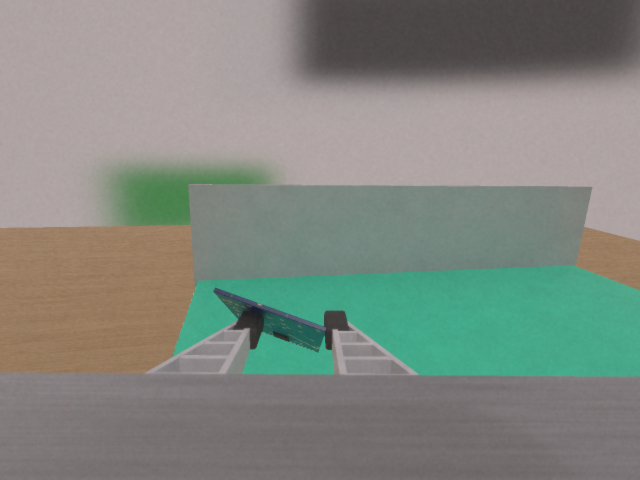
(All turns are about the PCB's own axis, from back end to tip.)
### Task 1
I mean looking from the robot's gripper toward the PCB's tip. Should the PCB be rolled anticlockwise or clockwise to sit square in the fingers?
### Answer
Anticlockwise
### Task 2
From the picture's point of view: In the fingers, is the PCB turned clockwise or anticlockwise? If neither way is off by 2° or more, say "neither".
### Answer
Clockwise
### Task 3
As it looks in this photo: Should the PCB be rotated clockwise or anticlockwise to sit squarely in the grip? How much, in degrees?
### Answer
18.9° anticlockwise
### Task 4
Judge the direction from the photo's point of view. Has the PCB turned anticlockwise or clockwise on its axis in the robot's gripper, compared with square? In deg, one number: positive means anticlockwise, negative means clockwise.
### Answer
-18.9
